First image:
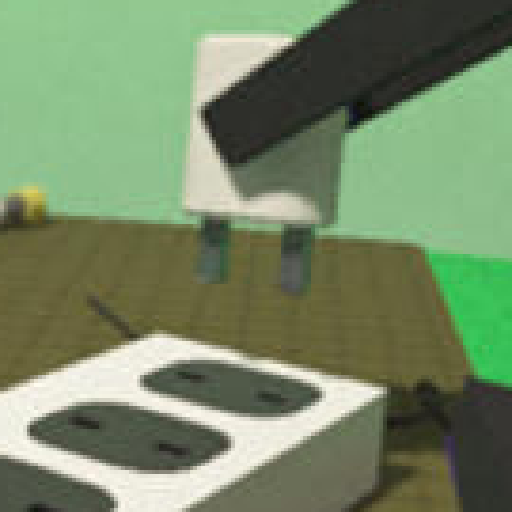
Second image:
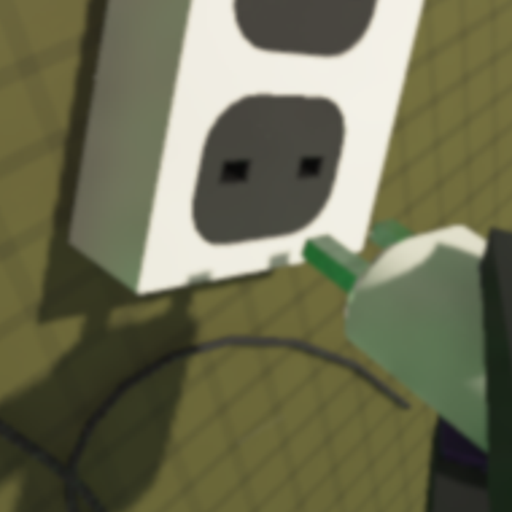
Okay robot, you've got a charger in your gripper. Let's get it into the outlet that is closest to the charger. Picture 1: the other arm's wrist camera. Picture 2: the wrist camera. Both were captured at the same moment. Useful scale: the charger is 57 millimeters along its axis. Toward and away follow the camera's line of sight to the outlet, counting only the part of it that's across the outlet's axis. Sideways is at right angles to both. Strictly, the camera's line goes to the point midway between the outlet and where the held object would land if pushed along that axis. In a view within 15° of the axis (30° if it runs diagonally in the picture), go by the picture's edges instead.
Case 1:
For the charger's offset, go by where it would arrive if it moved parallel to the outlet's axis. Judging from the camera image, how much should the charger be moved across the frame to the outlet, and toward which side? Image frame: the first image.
2.8 mm toward the left

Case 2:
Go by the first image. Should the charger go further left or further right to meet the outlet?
left

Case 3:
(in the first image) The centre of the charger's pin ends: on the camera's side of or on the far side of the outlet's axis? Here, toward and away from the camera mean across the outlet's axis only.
Far side

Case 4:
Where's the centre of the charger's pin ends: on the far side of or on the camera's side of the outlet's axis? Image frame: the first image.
Far side

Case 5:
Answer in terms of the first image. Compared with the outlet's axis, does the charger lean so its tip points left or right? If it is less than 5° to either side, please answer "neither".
neither

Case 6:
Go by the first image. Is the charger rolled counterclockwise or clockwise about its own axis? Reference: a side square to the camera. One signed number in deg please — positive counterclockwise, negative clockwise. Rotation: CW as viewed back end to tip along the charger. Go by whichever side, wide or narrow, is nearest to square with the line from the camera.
-29

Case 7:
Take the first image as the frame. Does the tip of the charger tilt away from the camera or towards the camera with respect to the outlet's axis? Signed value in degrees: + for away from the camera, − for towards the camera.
-11

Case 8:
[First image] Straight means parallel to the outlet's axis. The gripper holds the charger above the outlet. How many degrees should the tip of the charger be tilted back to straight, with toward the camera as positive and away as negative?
-11°
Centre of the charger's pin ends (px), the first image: [251, 286]
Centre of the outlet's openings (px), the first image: [231, 386]
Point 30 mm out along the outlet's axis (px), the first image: [241, 262]
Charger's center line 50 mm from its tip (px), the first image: [272, 73]
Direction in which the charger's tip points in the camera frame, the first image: [-0.10, 0.99, 0.11]
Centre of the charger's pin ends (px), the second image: [347, 234]
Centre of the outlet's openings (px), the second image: [275, 169]
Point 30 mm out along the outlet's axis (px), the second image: [379, 221]
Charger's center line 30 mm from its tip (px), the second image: [467, 322]
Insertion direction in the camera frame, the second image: [-0.75, -0.31, 0.58]
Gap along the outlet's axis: 23.3 mm
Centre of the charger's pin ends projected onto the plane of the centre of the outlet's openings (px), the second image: [269, 194]
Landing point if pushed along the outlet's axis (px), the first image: [244, 381]

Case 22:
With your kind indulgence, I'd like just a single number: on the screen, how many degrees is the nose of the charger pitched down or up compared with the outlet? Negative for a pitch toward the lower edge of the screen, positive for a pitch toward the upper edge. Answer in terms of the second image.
+8°

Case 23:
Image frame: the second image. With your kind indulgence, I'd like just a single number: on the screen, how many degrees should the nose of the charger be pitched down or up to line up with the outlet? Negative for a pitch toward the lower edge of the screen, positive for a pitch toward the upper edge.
-8°

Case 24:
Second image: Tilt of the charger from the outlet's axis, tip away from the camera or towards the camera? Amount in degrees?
Towards, 8°

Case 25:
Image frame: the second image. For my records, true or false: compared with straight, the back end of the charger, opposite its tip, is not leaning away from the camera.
False
